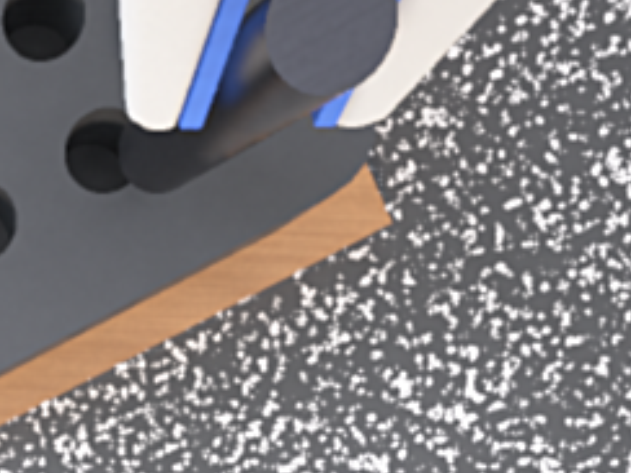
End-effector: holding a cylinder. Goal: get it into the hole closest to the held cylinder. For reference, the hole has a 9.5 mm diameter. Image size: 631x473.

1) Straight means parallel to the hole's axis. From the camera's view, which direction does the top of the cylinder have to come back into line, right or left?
Left

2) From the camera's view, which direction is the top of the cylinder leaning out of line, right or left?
Right

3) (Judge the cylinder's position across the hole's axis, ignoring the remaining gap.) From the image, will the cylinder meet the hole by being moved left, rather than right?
Yes

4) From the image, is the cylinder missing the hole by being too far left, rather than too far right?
No

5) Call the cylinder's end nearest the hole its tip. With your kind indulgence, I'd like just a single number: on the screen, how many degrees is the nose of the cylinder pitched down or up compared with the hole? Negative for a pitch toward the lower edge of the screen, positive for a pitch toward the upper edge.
+4°

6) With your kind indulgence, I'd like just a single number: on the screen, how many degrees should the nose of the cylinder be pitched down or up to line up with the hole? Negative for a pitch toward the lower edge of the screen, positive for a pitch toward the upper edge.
-4°

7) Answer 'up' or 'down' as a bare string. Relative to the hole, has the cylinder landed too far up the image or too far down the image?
down

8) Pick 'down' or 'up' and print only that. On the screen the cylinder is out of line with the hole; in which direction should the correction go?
up

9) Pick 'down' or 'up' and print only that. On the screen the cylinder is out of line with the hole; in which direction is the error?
down
